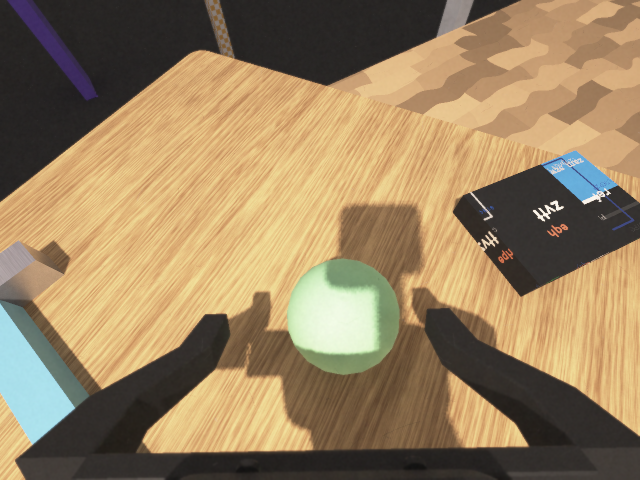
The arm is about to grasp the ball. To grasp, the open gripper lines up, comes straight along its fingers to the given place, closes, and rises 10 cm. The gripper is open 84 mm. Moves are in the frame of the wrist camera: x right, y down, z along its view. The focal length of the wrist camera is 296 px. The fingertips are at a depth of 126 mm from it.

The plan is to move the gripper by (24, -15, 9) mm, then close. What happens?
It slips out of the fingers as they lift.

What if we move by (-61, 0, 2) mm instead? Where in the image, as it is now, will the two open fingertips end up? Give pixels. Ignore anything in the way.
(91, 323) and (283, 318)

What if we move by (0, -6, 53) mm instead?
(255, 290) and (394, 286)

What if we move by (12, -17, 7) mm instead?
(260, 282) and (447, 277)

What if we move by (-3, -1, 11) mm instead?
(230, 316) and (411, 312)

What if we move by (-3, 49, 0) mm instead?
(221, 438) and (418, 435)

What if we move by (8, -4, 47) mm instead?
(266, 295) and (409, 292)
